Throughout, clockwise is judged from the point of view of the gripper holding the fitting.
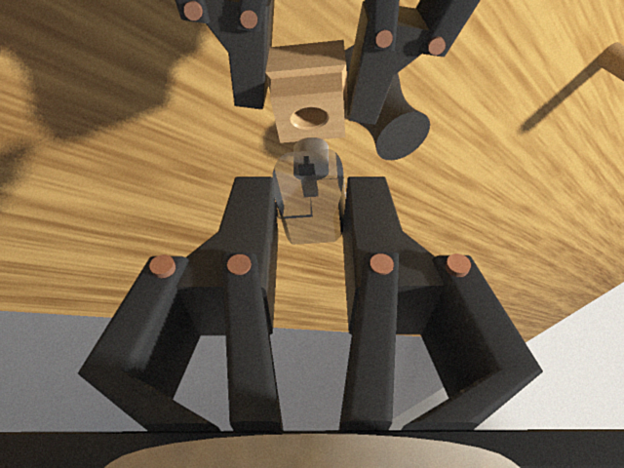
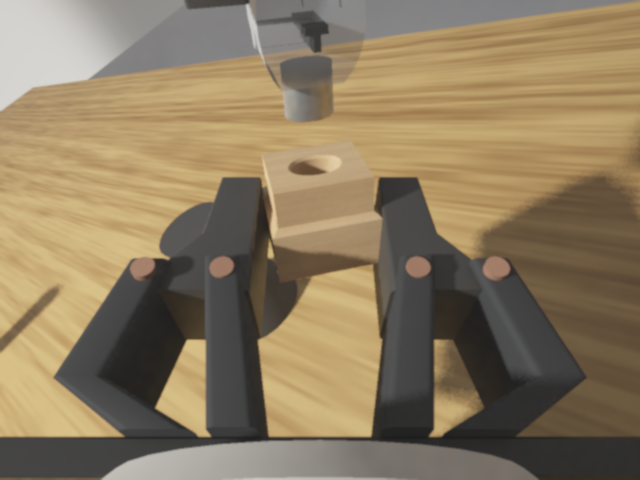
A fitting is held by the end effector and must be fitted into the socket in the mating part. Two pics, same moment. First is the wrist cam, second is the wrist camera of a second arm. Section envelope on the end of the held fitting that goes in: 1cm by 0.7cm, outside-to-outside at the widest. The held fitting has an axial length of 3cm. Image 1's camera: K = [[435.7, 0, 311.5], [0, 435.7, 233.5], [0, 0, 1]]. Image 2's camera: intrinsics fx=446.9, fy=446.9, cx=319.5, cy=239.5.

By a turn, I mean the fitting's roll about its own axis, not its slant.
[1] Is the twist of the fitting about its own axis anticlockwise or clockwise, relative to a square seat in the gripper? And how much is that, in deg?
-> anticlockwise, 6 degrees
